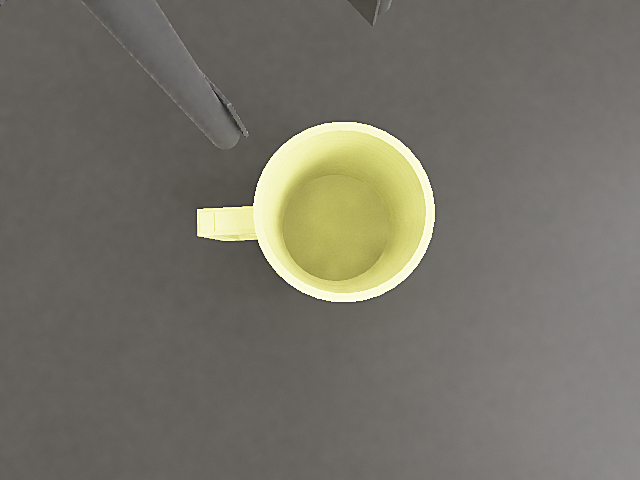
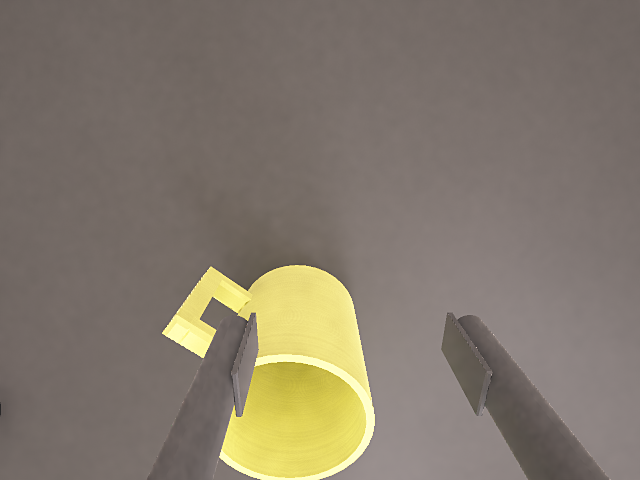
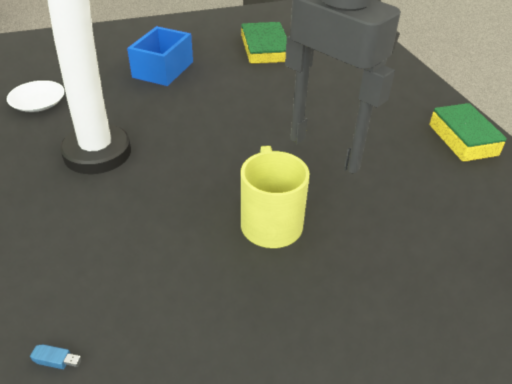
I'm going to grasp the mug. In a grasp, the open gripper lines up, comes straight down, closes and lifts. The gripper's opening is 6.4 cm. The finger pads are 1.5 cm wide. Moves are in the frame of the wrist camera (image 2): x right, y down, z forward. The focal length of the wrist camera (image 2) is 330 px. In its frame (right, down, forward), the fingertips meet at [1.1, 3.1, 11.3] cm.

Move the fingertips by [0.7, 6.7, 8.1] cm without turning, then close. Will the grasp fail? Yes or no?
Yes

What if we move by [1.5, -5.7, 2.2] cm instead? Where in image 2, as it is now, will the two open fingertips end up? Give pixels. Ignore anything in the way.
[303, 176] and [459, 176]

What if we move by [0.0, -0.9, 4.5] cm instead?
[275, 286] and [408, 286]

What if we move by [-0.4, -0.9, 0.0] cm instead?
[245, 304] and [431, 304]

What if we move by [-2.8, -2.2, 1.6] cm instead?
[192, 264] and [356, 264]

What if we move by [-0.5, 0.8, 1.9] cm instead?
[254, 339] and [414, 338]

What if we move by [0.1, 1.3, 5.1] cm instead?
[279, 330] and [408, 329]
